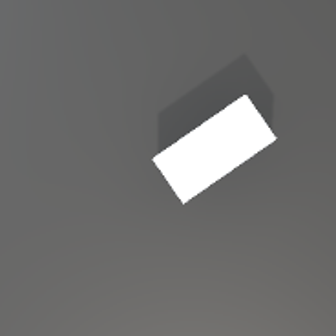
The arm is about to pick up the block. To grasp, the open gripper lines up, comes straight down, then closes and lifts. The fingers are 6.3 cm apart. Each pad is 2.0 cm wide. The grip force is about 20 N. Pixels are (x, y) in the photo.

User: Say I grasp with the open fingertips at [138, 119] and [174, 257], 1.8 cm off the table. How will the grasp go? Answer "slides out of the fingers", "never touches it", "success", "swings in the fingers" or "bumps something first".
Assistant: slides out of the fingers
